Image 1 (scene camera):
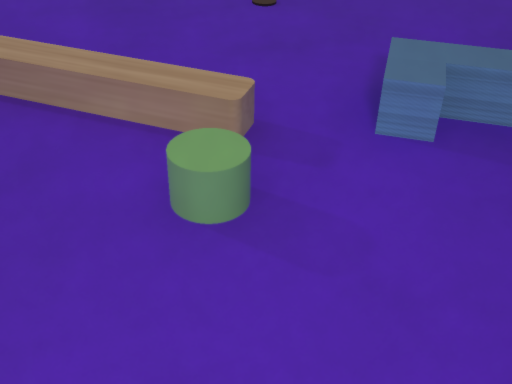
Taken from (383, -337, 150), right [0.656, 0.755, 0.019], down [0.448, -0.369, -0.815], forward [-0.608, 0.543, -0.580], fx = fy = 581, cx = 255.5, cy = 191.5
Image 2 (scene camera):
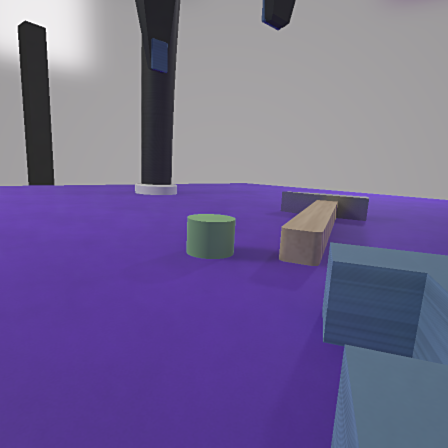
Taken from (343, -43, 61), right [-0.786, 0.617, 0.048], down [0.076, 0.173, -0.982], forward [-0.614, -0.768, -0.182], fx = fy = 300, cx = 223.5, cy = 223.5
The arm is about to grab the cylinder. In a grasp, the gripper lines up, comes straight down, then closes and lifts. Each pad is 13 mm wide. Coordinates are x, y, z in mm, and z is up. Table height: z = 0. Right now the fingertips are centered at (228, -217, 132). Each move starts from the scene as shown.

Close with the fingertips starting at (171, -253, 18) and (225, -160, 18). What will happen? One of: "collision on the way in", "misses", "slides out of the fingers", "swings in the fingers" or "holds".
slides out of the fingers

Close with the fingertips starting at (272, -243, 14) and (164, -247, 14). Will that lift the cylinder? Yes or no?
No

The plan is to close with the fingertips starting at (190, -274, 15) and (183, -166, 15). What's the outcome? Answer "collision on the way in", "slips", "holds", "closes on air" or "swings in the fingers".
collision on the way in
